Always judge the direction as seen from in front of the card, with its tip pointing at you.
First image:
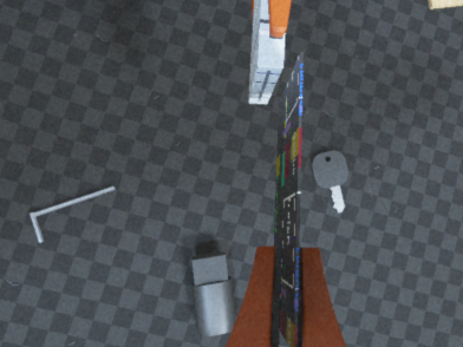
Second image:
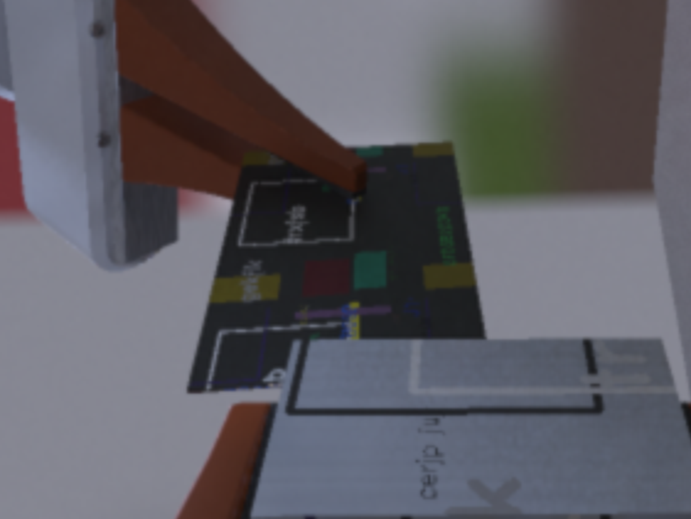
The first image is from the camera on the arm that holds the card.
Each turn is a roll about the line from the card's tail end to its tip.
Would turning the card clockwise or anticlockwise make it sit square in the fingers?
Clockwise
